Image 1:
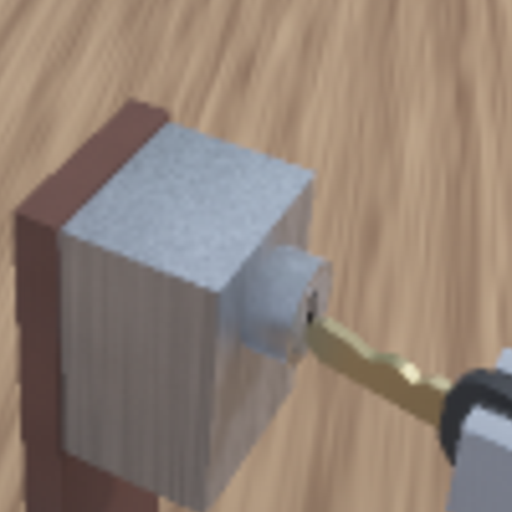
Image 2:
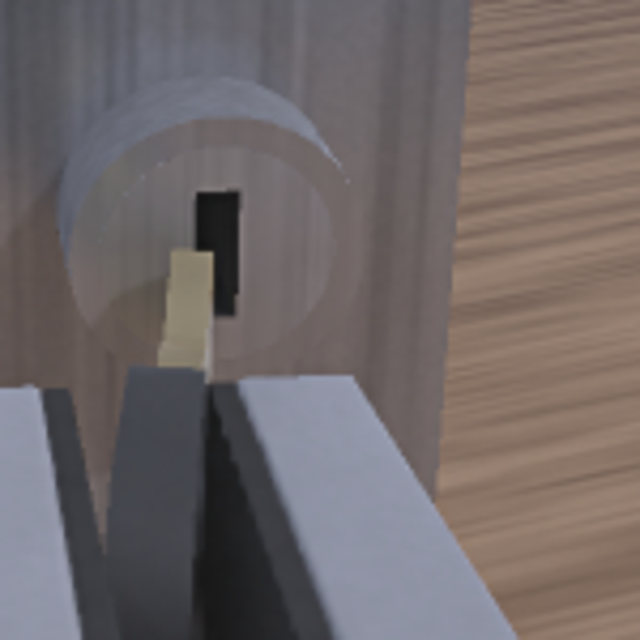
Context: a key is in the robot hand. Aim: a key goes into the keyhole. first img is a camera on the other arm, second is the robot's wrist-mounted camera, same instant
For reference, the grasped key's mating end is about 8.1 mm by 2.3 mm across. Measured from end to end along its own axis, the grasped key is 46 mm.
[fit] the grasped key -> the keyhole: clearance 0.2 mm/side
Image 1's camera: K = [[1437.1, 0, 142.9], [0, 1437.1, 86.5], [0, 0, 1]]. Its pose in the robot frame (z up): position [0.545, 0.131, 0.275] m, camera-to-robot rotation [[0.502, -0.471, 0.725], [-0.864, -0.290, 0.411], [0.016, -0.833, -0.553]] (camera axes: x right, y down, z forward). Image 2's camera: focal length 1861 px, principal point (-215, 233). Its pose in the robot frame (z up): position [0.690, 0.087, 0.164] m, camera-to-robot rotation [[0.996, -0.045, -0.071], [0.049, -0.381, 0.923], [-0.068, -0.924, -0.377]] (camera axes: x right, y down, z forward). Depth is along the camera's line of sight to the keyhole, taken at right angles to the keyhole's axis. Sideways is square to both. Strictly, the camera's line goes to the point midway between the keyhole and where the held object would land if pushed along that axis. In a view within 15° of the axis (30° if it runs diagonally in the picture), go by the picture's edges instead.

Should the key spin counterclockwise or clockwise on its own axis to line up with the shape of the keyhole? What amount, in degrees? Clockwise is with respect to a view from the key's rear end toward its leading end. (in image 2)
0°
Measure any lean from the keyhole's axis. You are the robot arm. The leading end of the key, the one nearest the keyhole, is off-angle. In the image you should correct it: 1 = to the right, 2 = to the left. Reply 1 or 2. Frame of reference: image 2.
2
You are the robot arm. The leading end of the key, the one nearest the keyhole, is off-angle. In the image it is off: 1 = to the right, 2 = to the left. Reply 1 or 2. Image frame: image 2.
1
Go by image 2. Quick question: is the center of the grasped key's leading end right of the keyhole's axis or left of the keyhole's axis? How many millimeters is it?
2.0 mm left
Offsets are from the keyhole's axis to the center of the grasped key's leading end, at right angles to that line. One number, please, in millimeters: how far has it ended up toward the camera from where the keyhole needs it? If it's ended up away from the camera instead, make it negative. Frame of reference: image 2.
-1.5 mm
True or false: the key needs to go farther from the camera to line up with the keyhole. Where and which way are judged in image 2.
False
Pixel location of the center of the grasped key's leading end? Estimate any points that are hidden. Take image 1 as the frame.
(308, 329)
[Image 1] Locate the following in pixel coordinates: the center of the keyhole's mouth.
(310, 313)
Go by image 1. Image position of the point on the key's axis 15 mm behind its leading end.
(387, 374)
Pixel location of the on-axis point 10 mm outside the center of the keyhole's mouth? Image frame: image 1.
(368, 336)
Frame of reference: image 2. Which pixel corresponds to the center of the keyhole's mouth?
(216, 255)
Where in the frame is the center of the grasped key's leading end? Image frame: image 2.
(193, 290)
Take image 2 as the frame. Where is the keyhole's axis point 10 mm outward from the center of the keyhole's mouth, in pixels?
(245, 325)
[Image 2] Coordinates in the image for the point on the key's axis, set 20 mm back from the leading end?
(177, 447)
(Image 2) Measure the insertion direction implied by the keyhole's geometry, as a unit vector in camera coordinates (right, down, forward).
[0.05, -0.38, 0.92]
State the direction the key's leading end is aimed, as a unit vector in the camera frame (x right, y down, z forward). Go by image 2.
[0.24, -0.38, 0.89]
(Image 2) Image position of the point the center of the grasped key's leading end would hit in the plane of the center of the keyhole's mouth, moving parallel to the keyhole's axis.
(192, 287)
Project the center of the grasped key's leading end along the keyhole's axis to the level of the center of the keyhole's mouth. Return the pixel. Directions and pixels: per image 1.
(306, 328)
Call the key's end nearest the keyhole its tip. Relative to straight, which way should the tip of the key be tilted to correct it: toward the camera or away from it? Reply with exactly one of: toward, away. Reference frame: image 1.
toward
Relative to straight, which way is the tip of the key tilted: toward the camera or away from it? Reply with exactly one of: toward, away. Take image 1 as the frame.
away
